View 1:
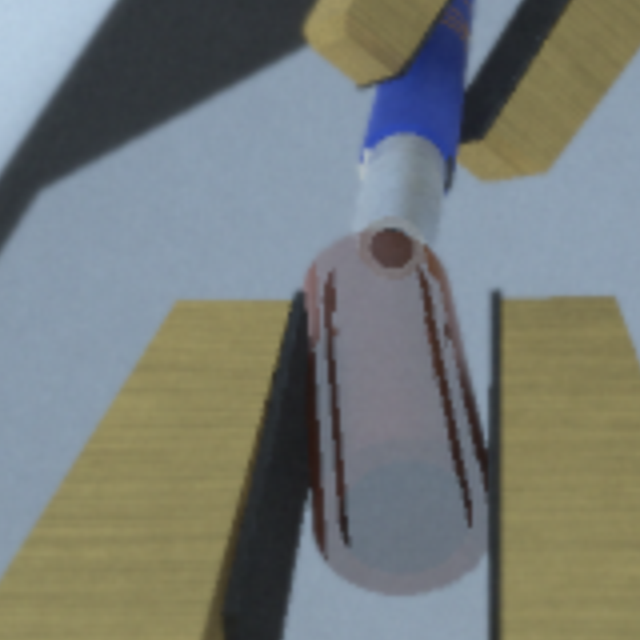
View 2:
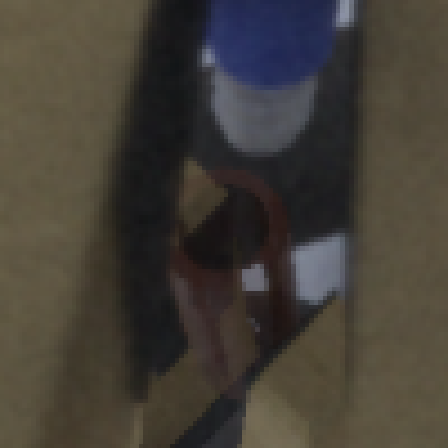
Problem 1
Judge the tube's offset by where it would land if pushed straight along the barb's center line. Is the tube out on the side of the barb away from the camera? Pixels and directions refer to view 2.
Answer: No

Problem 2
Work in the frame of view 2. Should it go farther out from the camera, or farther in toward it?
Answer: Farther out from the camera, 2.9 mm.

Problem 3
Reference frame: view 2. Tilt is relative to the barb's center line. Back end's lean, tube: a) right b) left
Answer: a

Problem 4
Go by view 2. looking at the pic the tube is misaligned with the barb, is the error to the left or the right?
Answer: to the left

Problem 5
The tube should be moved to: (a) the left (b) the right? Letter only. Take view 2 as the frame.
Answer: b

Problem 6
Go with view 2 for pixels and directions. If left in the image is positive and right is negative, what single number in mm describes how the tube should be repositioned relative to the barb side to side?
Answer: -2.0 mm

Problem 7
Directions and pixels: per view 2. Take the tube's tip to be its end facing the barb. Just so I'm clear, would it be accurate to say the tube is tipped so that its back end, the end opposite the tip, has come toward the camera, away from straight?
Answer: Yes

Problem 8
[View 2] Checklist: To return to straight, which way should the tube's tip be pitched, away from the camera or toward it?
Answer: The tip should be pitched 5° toward the camera.

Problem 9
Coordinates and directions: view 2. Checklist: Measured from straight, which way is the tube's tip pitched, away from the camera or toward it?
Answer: The tip is pitched 5° away from the camera.
